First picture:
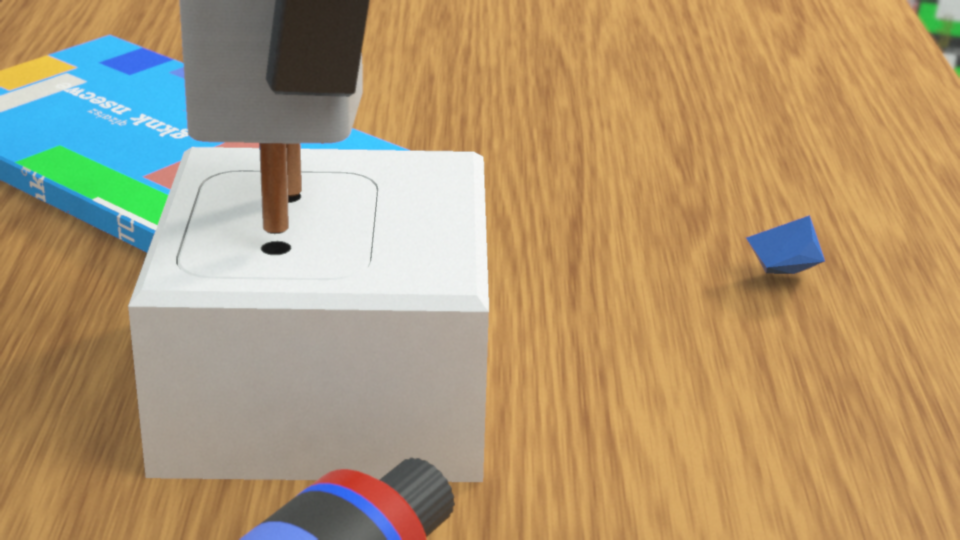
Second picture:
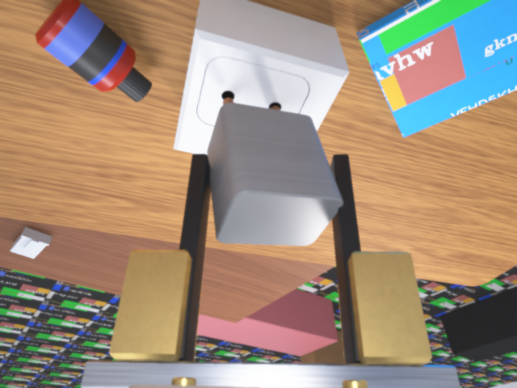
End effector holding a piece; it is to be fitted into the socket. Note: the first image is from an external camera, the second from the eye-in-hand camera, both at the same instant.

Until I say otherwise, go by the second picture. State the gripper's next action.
Swing the piece's back end 7.6 deg left, pivoting on its tip. Then slide it straight in.

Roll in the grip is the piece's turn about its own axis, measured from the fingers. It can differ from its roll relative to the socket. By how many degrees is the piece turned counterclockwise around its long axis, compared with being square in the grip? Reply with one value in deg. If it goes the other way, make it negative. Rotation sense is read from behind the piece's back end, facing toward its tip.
-19.7

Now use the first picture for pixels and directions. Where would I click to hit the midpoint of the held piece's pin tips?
[283, 211]

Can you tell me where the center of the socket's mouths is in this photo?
[281, 221]

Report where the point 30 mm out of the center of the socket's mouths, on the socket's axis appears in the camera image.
[274, 58]

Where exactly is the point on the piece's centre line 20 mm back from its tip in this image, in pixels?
[278, 98]

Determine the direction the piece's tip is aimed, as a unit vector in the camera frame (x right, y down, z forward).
[-0.01, 0.93, 0.37]

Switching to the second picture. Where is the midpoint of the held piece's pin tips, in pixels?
[251, 105]

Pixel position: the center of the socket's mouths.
[251, 101]

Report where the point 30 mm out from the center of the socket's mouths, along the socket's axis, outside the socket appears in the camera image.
[253, 156]

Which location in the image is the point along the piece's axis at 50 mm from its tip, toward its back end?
[276, 210]

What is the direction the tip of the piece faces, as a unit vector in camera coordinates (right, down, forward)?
[-0.16, -0.78, 0.61]

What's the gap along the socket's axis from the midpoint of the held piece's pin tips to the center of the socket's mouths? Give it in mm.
2.0 mm

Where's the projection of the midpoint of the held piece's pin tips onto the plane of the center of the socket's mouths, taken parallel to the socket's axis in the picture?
[251, 102]

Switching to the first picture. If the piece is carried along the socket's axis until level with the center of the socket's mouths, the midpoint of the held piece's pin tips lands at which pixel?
[283, 221]
